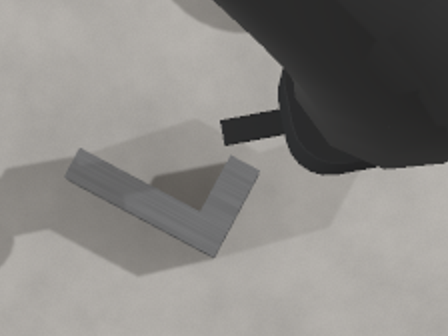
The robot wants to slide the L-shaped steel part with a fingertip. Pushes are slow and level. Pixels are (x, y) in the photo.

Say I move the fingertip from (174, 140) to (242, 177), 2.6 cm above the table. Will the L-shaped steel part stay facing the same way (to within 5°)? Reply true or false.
false
